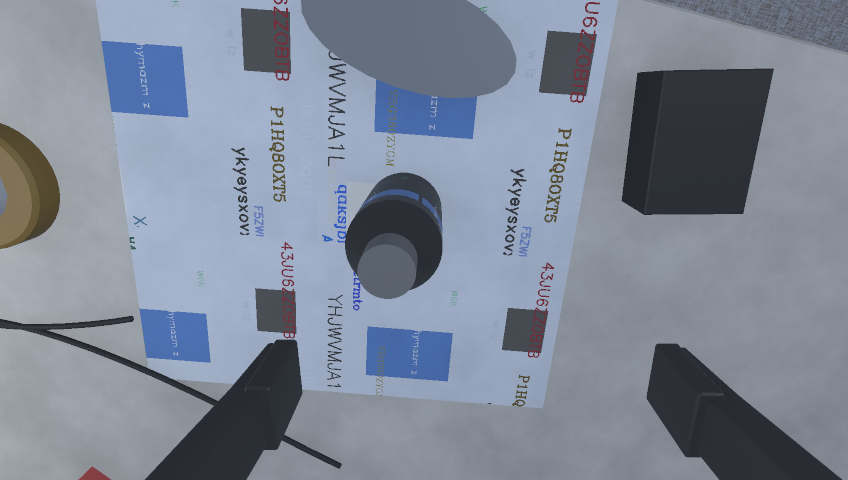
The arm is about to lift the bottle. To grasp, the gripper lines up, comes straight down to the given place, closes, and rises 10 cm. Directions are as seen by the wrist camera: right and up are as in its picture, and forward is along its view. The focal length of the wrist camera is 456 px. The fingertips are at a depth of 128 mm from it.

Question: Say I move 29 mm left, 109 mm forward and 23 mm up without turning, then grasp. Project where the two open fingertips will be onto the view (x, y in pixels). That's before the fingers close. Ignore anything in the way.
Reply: (301, 264) and (489, 265)

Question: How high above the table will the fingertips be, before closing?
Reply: 98 mm

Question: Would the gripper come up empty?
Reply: No.
